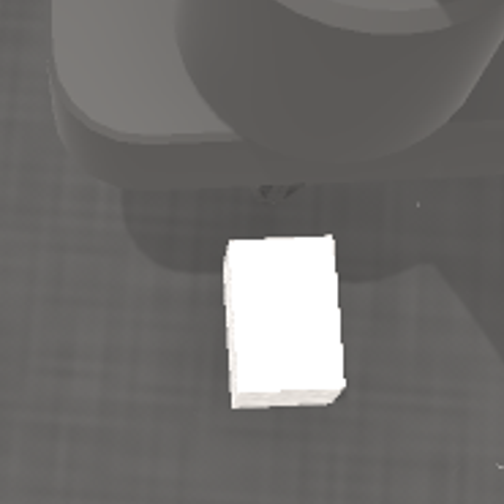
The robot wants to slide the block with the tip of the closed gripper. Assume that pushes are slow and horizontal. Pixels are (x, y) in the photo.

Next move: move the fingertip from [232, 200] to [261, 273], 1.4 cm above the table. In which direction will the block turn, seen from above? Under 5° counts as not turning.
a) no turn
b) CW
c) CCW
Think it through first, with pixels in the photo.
In the photo, it goes mostly down.
The center of mass is at [281, 323].
The push's line passes through the center of mass.
Pushing down, through the center of mass, slides it with almost no turn.
Answer: a
